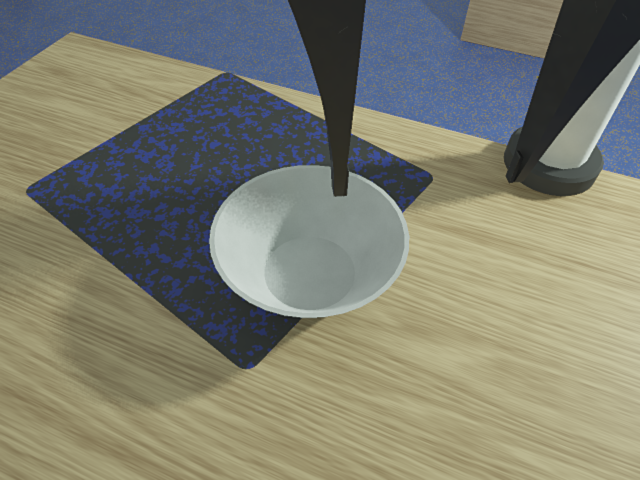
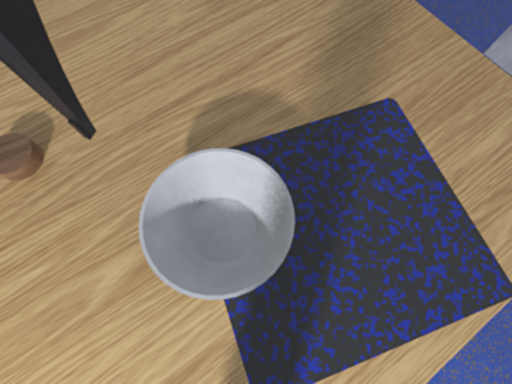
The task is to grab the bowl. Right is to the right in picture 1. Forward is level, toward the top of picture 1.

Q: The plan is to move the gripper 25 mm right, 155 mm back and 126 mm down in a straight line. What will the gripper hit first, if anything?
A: Nothing
